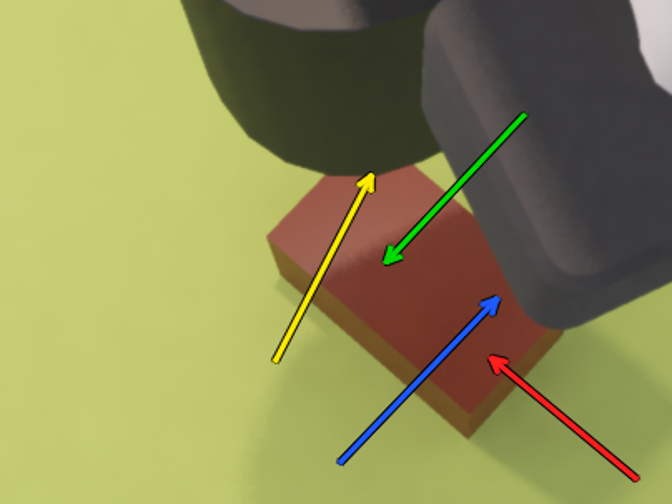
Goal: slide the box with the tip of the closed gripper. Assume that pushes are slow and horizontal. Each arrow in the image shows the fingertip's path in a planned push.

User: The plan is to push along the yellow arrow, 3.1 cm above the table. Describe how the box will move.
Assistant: It slides, and turns clockwise by about 50° (seen from above).
